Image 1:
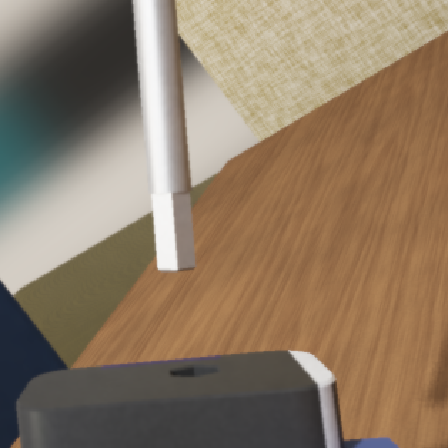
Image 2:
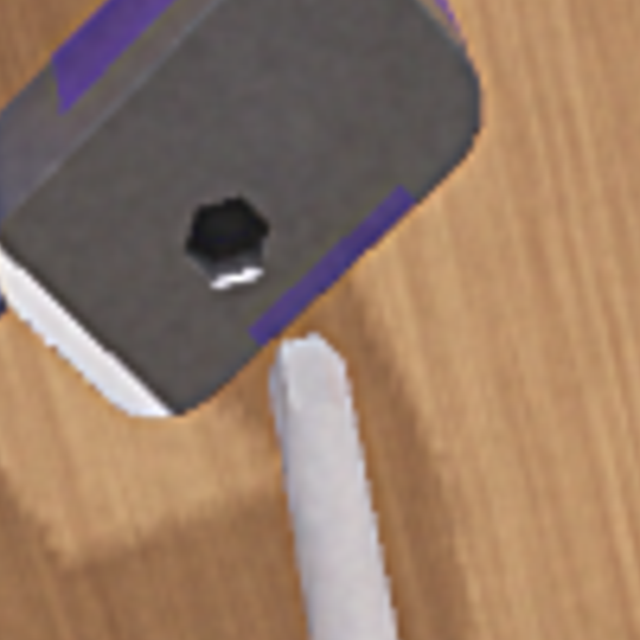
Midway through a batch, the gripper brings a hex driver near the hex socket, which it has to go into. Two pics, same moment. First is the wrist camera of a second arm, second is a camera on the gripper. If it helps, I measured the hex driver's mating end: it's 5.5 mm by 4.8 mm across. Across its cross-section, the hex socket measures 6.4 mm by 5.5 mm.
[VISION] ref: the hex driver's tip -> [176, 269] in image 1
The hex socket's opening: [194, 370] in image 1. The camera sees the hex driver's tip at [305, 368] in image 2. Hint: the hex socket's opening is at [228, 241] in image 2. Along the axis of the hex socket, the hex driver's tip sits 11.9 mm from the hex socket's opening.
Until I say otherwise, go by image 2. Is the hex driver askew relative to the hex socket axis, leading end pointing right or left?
Right

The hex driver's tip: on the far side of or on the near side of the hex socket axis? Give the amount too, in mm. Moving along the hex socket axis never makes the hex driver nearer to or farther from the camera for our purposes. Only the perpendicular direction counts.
Far side, 5 mm

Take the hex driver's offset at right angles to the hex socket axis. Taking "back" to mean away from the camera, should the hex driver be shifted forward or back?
forward

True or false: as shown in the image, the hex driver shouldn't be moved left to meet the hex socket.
False

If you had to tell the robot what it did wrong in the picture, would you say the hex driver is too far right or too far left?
I'd say it's too far right.
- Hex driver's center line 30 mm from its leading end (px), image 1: [157, 39]
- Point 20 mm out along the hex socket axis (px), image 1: [174, 207]
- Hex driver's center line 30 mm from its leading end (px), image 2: [346, 600]
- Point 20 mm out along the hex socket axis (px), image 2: [261, 376]
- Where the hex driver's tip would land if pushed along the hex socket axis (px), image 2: [284, 290]
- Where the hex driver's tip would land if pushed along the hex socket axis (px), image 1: [188, 361]
